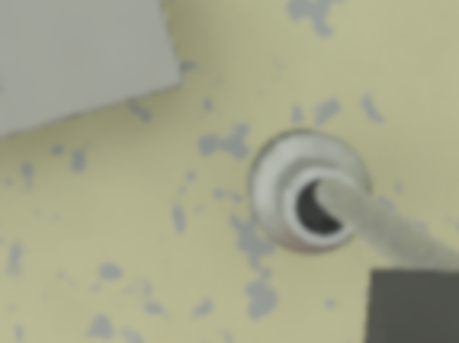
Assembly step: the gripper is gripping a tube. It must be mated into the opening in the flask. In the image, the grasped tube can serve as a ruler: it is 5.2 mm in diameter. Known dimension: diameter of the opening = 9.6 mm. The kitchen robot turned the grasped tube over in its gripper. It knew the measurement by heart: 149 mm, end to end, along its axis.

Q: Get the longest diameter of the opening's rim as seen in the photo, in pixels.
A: 59

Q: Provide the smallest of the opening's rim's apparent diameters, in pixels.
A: 58

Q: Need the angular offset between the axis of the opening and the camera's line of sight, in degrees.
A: 5

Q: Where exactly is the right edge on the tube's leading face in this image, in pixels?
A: (350, 193)

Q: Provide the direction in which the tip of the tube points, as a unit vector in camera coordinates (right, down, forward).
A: [-0.06, 0.05, 1.00]

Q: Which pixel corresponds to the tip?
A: (333, 193)

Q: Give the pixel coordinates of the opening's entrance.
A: (323, 207)

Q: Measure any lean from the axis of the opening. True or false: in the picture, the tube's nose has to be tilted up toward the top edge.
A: False

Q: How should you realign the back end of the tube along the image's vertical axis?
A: Tilt it up

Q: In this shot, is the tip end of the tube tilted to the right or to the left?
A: It's tilted to the left.

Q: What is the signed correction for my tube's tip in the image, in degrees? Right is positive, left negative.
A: 3°

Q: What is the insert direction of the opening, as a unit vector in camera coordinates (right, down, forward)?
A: [0.00, 0.09, 1.00]

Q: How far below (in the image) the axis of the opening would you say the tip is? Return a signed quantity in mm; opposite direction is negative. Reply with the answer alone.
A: -3

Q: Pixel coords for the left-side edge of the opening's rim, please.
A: (294, 207)

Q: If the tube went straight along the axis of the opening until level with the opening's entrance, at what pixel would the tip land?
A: (325, 186)
